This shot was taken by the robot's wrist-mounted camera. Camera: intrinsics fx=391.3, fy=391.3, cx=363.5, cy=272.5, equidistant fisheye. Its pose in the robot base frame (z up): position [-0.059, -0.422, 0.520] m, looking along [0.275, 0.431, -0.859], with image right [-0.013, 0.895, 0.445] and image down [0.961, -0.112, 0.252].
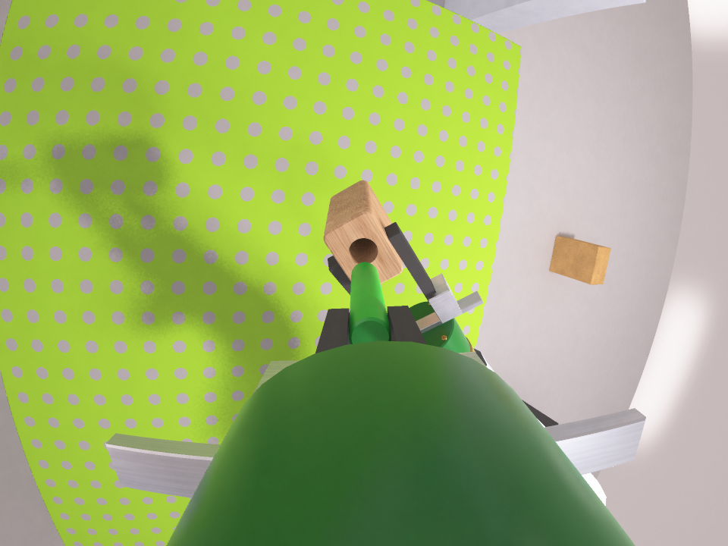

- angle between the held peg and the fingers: 5°
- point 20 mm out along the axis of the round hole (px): (364, 264)
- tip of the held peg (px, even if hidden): (364, 274)
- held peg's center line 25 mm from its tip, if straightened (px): (365, 293)

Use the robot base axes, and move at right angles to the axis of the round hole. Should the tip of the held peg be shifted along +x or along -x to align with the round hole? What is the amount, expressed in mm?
6.3 mm -x
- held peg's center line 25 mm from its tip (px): (365, 285)
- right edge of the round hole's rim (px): (377, 250)
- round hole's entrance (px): (363, 251)

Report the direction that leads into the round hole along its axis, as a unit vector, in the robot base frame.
[-0.20, 0.41, -0.89]
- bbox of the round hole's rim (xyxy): [348, 238, 377, 264]

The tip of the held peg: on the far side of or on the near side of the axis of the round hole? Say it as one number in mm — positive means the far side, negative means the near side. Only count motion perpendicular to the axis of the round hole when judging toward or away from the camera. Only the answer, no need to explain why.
6.5

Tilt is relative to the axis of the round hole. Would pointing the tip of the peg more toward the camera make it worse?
No
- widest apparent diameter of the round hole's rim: 29 px
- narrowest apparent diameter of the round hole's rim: 26 px

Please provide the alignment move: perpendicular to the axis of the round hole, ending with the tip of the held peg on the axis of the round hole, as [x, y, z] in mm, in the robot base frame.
[-6.3, -0.9, 1.0]
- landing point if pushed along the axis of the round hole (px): (363, 259)
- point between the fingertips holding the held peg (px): (368, 321)
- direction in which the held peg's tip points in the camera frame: [-0.02, -0.25, 0.97]
